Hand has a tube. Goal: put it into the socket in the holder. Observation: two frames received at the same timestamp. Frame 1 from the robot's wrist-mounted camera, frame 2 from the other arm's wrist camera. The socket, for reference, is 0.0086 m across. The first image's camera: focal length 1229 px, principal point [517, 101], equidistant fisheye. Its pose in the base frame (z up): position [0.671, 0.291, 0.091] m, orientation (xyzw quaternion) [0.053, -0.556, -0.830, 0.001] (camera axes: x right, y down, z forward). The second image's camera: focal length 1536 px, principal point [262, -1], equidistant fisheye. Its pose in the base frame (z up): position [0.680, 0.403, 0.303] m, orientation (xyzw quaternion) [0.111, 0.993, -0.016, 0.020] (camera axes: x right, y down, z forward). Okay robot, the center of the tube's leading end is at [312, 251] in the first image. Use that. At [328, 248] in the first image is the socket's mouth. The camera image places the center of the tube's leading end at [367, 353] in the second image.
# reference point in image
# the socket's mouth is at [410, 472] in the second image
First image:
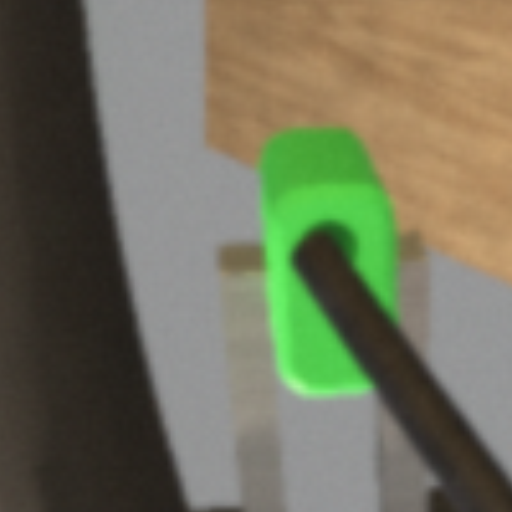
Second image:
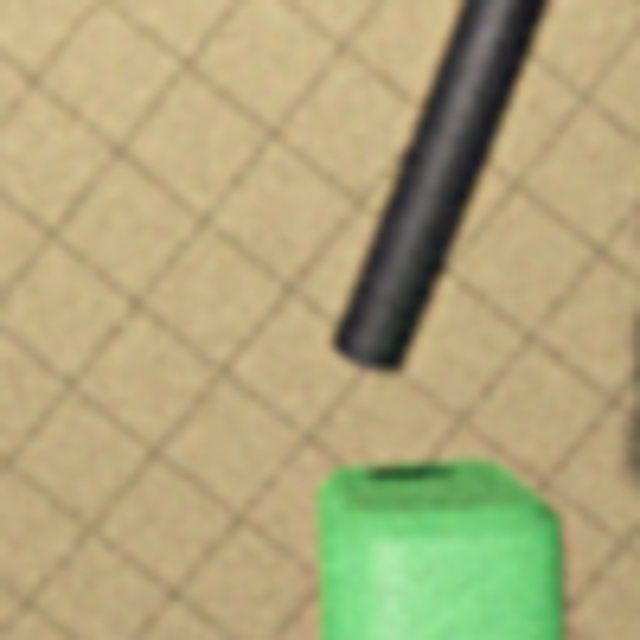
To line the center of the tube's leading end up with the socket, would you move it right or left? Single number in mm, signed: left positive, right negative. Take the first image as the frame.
-2
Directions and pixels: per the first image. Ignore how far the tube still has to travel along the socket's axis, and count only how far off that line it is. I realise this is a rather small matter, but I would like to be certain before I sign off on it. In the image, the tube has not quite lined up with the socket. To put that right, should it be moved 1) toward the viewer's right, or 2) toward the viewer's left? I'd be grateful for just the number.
1
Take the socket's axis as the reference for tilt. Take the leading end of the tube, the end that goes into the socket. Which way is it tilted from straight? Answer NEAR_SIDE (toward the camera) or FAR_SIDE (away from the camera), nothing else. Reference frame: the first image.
NEAR_SIDE
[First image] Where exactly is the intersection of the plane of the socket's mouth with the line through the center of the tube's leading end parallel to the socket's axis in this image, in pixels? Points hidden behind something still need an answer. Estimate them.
[305, 224]
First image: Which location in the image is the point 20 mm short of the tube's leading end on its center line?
[386, 358]
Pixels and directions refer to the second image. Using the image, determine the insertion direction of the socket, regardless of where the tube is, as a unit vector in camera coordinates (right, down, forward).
[0.04, 0.98, -0.17]
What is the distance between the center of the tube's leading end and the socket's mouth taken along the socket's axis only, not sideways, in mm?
10
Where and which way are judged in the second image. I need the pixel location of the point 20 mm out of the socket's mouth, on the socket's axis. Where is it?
[401, 240]
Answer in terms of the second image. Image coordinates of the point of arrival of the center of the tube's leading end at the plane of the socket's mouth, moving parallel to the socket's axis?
[372, 468]
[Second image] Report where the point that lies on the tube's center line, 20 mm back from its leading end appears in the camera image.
[448, 150]
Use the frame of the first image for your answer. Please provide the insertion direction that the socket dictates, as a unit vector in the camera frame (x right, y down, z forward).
[-0.25, -0.25, 0.94]
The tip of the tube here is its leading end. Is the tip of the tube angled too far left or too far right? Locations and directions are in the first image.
Too far left
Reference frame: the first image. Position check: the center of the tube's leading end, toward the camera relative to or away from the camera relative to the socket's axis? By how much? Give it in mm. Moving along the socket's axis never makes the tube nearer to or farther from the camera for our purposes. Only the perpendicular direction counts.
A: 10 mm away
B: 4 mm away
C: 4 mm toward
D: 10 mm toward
C
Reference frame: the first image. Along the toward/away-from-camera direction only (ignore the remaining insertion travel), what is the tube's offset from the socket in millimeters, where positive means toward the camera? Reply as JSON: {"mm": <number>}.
{"mm": 4}
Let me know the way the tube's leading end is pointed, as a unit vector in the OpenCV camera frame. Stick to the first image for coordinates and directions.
[-0.54, -0.57, 0.61]
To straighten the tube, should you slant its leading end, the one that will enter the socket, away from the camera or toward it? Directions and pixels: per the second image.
toward
